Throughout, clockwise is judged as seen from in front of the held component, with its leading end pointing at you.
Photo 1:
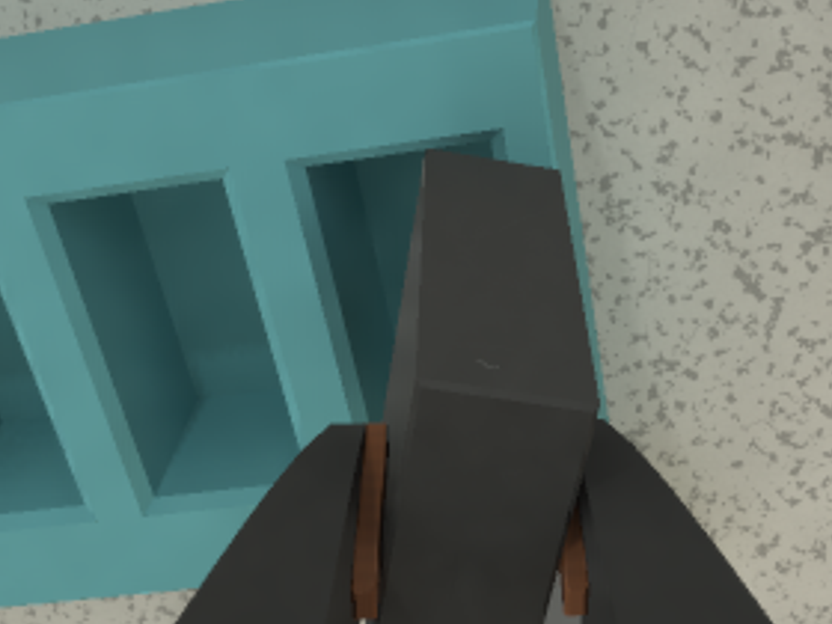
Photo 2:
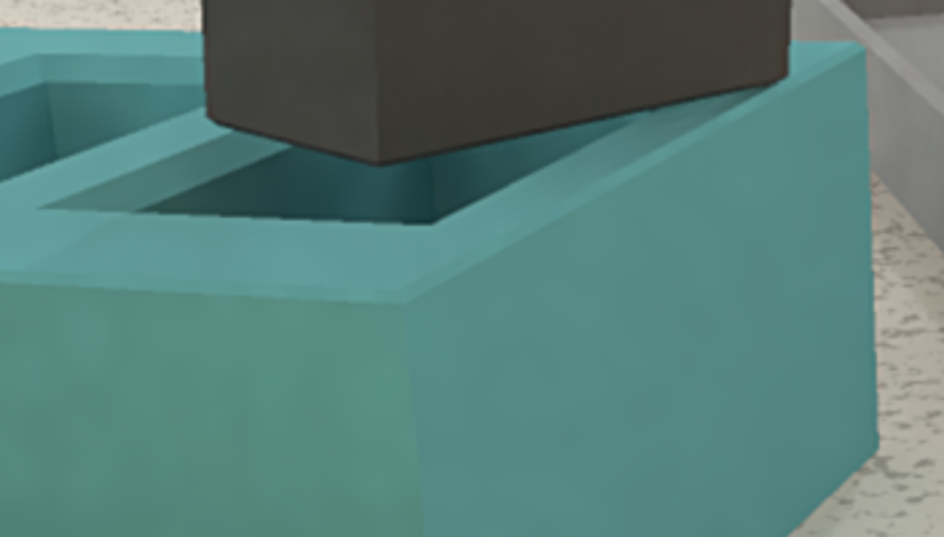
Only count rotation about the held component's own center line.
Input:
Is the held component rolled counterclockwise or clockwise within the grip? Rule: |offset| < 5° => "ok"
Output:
Counterclockwise

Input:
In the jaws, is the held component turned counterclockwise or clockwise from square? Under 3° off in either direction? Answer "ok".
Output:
Counterclockwise
